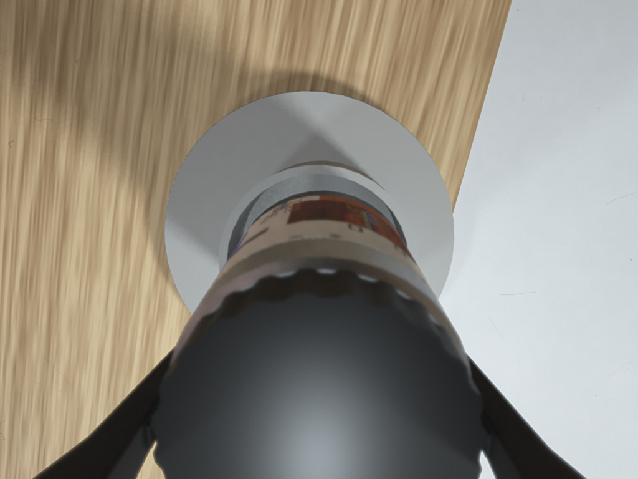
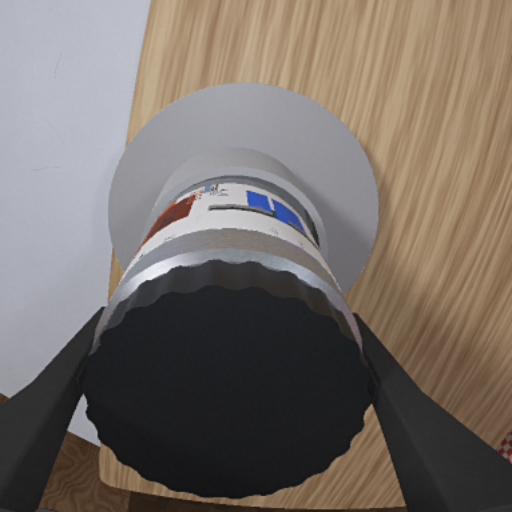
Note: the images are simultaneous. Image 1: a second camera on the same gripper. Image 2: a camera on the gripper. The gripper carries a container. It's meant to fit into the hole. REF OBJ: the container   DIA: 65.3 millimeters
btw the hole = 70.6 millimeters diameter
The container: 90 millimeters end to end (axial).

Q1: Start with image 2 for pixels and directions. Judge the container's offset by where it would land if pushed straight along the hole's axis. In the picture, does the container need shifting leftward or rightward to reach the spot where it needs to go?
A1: It needs shifting rightward.

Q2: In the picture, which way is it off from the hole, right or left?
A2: left

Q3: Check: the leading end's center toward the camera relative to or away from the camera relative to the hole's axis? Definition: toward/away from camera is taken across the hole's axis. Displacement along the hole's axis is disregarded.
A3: Toward

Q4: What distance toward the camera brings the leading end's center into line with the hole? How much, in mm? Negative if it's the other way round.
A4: -2.5

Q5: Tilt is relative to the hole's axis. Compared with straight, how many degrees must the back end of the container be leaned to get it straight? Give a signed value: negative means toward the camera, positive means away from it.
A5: +4°

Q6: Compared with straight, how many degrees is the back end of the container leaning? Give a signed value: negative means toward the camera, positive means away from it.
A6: -4°

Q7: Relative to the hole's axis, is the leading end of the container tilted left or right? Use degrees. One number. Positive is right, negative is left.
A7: 1
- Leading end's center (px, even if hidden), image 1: (322, 274)
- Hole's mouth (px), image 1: (317, 265)
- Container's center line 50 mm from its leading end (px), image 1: (320, 340)
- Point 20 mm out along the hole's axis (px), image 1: (315, 281)
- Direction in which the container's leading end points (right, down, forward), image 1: [0.01, -0.28, 0.96]
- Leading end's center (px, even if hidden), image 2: (229, 258)
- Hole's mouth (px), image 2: (234, 259)
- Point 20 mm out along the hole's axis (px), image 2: (235, 283)
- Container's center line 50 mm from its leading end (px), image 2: (228, 322)
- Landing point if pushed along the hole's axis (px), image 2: (229, 253)
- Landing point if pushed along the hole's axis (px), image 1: (322, 271)
